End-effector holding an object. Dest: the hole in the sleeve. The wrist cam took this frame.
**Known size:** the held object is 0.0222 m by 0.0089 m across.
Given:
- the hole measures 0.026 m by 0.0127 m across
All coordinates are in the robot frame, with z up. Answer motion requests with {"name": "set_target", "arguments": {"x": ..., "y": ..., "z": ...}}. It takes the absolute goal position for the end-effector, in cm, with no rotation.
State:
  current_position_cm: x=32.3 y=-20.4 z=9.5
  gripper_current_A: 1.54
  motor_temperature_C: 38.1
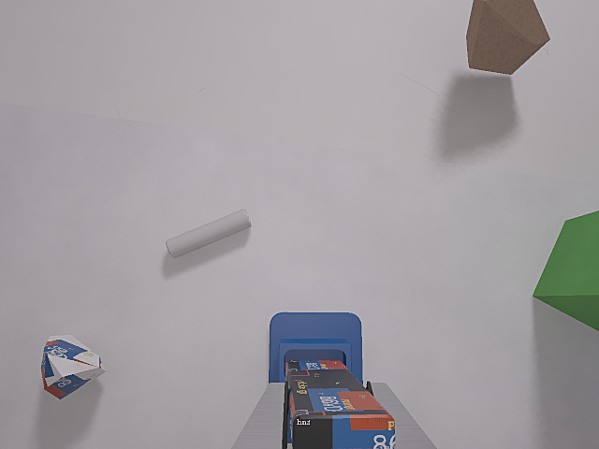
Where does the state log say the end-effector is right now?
x=32.3 y=-20.4 z=9.5
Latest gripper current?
1.54 A
